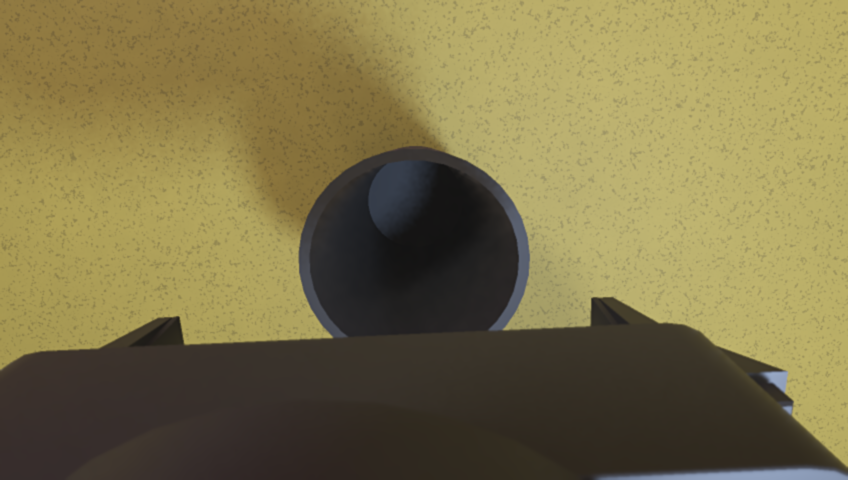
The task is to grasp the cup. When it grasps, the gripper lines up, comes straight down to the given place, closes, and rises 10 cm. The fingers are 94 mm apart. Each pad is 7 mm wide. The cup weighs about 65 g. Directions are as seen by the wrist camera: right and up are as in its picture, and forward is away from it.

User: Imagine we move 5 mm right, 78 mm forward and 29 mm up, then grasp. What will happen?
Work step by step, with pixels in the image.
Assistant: Open fingertips: (284, 215) and (544, 203)
Their height above the table: 68 mm
Way in: clear.
The fingers overlap it by 30 mm from their tips.
Width at the pads: 70 mm
Once gripped, the pads press on it about 10° from head-on.
Weight: about 65 g
Center of mass: (415, 224), 11 mm horizontally from the middle of where it's gripped
The pads can hold that.
Answer: It's held firmly, and lifts cleanly.
